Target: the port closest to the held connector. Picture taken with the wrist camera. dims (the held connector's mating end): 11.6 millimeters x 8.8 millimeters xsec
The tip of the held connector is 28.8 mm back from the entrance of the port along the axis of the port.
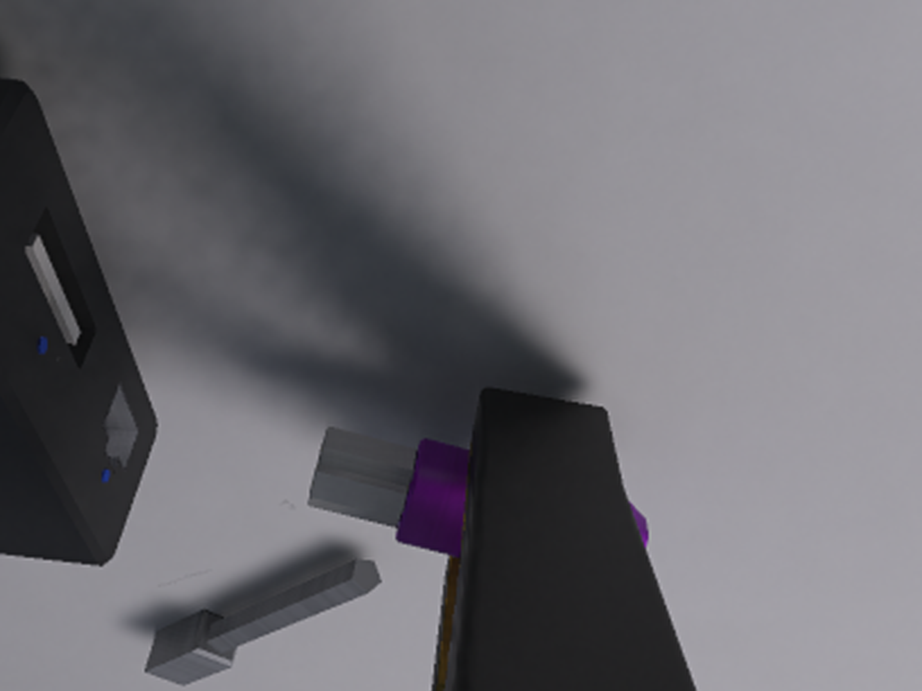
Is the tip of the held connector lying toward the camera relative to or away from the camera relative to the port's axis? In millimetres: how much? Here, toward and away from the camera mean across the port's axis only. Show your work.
Tip at (317, 465), port at (121, 428)
Gap along the axis ≈ 28.8 mm
Pushed straight in, it lands at (139, 443)
Its miss has a component of 19.1 px away from the camera
Scale that way ≈ 2.31 px/mm
Offset = 19.1 / 2.31 = 8.3 mm
Final answer: away, 8.3 mm

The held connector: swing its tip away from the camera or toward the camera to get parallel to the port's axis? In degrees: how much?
away, 7°

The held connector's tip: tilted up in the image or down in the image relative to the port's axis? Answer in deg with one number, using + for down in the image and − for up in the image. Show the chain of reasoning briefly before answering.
Tip at (317, 465)
20 mm back along its center line: (437, 496)
If it were straight, that would be at (440, 480)
The difference has a component of 16.1 px down in the image
At about 6.13 px/mm, that's 16.1 / 6.13 = 2.6 mm
Its back end leans asin(2.6 / 20) = 7° that way, so its tip points up in the image
Final answer: -7

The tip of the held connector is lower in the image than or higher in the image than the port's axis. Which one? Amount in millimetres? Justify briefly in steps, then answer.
Tip at (317, 465), port at (121, 428)
Gap along the axis ≈ 28.8 mm
Pushed straight in, it lands at (139, 443)
Its miss has a component of 13.4 px down in the image
Scale that way ≈ 6.38 px/mm
Offset = 13.4 / 6.38 = 2.1 mm
Final answer: lower, 2.1 mm

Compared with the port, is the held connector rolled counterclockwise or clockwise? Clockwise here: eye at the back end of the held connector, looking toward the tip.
clockwise
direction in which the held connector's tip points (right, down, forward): [-0.96, -0.25, -0.15]
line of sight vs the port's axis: 70°
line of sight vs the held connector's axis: 88°
